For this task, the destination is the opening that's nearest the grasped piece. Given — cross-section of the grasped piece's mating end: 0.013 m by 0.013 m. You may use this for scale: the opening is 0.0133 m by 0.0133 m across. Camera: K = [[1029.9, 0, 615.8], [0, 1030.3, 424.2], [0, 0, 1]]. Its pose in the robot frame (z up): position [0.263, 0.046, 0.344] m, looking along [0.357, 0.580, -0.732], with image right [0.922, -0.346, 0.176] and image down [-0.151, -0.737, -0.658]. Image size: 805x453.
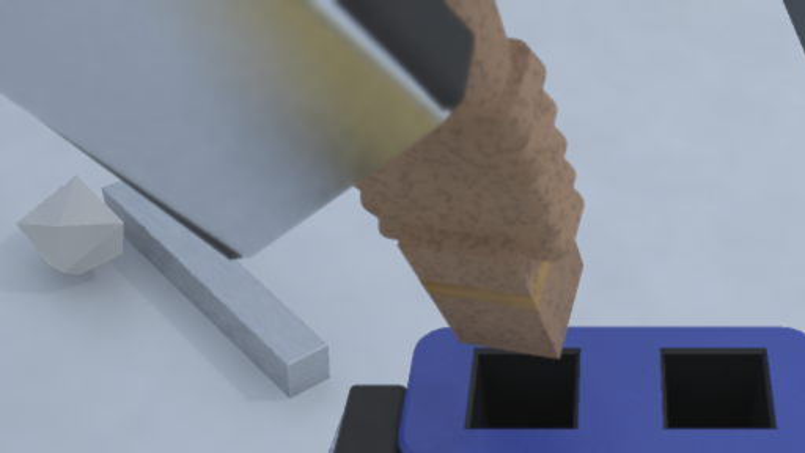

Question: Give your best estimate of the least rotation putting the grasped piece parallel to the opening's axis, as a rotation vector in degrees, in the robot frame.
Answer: [-16, 14, -3]

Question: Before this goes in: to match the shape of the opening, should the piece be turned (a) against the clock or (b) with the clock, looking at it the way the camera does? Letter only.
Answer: a

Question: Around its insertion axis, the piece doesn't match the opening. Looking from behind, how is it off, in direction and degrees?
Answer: Clockwise by 14°

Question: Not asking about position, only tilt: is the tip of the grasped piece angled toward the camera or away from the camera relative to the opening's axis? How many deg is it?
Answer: away, 19°

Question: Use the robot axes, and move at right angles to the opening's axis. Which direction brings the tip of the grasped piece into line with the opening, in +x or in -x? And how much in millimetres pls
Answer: -x, 1.8 mm
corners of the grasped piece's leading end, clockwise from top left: (489, 256), (581, 269), (558, 358), (464, 342)

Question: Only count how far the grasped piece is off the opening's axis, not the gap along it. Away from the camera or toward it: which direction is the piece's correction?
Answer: Toward the camera.

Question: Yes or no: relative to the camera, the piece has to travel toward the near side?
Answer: Yes
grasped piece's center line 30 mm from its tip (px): (458, 169)

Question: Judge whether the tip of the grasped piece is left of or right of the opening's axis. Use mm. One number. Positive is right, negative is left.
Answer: 0.9
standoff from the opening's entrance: 10.5 mm
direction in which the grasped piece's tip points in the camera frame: [0.13, 0.34, 0.93]
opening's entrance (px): (524, 386)
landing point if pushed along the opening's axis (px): (528, 363)

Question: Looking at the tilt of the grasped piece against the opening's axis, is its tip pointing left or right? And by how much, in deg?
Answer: right, 10°
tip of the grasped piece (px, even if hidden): (523, 306)
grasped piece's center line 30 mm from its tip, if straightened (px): (503, 93)
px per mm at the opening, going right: 7.7

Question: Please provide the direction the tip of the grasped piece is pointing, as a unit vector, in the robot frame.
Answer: [0.40, 0.25, -0.88]
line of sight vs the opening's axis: 43°
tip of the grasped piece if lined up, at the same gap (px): (518, 329)
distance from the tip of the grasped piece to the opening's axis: 4.2 mm
